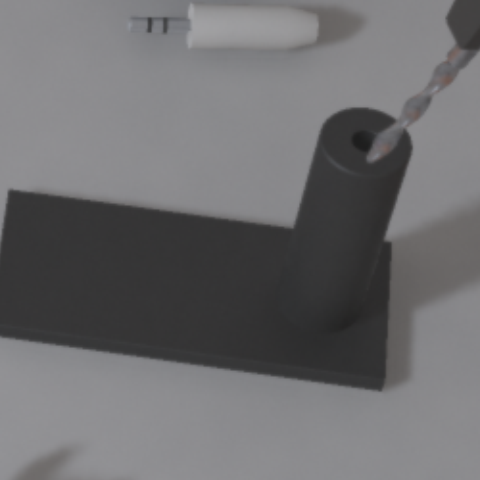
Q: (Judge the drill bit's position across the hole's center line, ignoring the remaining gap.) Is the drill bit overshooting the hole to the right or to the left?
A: right
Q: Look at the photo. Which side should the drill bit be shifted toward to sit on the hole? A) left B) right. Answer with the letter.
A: A
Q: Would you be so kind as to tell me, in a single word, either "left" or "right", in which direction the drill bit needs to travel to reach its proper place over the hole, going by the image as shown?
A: left
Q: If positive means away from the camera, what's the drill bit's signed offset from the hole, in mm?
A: -8.3 mm
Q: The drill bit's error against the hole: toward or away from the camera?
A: Toward
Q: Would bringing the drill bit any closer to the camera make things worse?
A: Yes
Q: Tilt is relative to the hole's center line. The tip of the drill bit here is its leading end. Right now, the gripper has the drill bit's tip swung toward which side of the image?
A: Left
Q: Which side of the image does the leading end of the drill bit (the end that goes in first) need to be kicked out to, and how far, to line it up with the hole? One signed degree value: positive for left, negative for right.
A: -19°
